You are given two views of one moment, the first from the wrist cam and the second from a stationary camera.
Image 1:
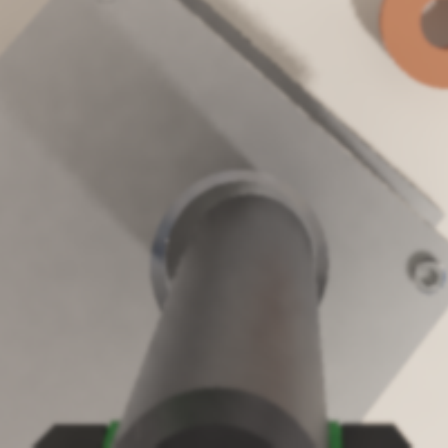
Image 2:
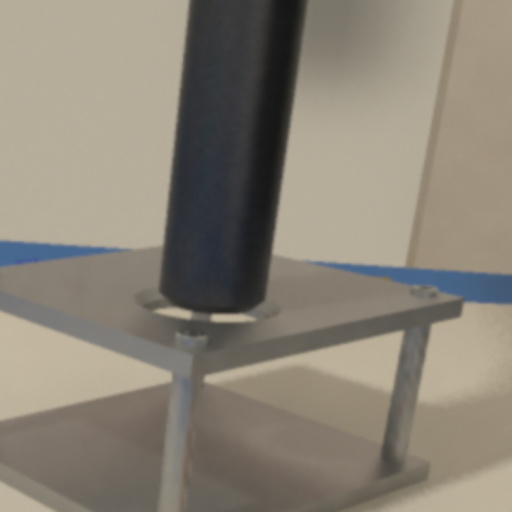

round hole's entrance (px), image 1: (239, 263)
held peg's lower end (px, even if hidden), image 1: (250, 258)
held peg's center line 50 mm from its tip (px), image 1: (232, 385)
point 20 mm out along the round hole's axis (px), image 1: (232, 305)
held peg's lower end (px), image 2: (210, 304)
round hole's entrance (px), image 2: (206, 302)
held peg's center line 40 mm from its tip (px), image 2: (237, 81)
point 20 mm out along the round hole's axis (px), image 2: (218, 196)
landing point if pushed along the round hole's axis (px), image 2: (210, 305)
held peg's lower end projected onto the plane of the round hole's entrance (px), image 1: (250, 258)
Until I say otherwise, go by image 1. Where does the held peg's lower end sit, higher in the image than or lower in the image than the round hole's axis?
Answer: higher
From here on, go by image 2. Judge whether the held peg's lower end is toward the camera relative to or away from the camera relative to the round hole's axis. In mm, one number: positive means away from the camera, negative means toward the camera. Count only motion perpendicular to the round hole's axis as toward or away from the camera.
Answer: -1.6
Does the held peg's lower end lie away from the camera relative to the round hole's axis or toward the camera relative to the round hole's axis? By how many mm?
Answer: toward, 1.6 mm
